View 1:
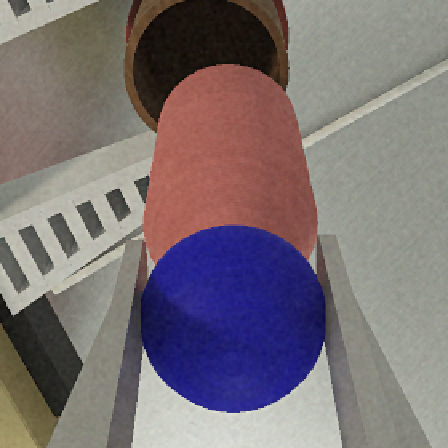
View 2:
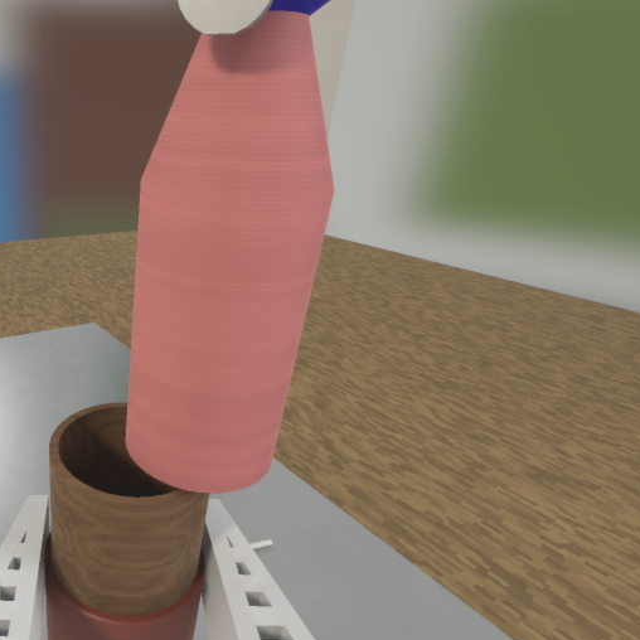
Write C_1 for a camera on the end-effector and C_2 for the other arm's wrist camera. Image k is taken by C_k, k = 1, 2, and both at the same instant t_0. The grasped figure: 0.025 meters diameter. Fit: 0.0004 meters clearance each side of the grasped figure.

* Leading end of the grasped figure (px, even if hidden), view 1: (228, 132)
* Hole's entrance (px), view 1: (206, 71)
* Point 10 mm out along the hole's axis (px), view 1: (205, 87)
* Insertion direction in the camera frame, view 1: [-0.01, -0.43, 0.90]
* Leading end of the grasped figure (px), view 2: (196, 445)
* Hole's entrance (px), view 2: (131, 446)
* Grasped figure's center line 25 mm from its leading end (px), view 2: (215, 311)
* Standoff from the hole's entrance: 0.9 mm
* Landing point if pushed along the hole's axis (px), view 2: (196, 449)
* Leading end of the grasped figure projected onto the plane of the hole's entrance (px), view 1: (228, 130)
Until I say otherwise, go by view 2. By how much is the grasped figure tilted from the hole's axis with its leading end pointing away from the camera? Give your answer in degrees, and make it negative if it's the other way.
0
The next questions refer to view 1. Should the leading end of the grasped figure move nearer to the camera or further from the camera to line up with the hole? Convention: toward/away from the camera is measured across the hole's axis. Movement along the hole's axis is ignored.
Nearer
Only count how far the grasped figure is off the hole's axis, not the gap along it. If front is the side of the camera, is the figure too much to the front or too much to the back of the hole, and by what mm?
Too much to the back, 10.7 mm.
